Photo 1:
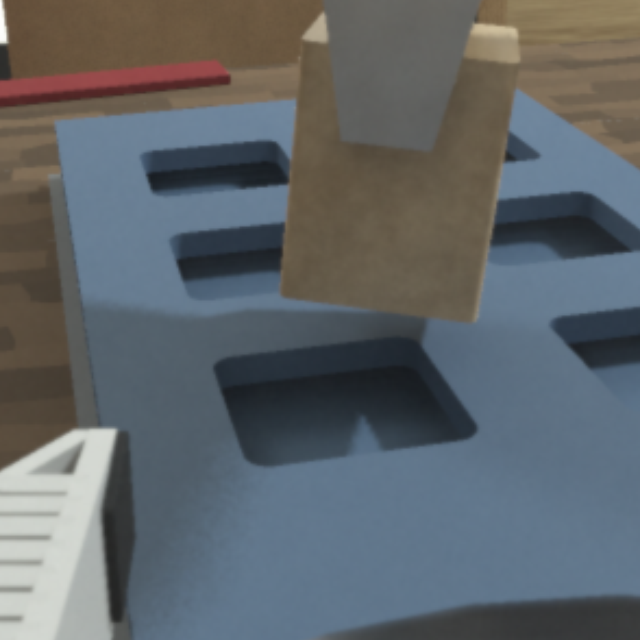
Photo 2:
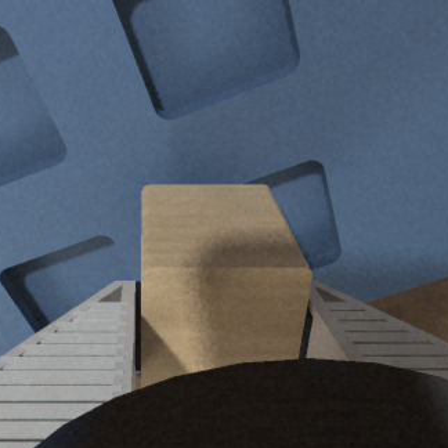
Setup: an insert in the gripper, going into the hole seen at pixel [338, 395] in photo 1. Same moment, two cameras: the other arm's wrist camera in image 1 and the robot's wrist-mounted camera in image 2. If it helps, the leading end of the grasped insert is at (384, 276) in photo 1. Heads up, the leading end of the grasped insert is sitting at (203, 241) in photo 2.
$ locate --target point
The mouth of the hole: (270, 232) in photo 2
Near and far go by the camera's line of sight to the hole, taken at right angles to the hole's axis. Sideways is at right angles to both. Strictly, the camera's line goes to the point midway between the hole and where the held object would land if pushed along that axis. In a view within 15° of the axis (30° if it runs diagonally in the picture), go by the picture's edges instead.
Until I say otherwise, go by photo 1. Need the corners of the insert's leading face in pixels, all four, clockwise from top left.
(305, 234), (479, 257), (476, 324), (277, 297)

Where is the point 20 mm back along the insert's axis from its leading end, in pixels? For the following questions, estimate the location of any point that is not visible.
(398, 164)

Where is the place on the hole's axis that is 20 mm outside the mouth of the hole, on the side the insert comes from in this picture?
(337, 283)

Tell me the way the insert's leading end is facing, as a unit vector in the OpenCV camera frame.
[-0.08, 0.89, 0.44]

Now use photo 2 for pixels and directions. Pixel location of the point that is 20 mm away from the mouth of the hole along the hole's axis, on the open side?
(288, 273)

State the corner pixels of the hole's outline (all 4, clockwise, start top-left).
(190, 202), (321, 155), (343, 259), (227, 297)

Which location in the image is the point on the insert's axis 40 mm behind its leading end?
(220, 333)

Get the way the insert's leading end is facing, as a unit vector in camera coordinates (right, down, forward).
[0.00, -0.49, 0.87]

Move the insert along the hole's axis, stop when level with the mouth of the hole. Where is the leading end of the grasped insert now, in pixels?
(197, 218)

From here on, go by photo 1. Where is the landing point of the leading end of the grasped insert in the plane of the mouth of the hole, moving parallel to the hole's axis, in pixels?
(383, 338)

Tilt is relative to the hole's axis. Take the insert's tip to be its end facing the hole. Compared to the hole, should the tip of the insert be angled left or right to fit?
Right.

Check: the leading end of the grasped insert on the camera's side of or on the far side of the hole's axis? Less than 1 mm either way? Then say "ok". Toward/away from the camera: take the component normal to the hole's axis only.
Far side

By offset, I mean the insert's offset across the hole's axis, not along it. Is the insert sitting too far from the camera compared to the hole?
Yes

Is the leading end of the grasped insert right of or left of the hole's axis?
Right

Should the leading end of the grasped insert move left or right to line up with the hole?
Left

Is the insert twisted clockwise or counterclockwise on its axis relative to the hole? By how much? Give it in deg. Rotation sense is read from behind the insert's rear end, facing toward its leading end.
Clockwise, 21 degrees

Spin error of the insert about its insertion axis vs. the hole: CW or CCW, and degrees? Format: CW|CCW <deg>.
CW 21

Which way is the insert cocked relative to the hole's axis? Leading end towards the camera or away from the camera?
Towards

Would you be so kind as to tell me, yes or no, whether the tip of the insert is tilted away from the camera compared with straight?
No
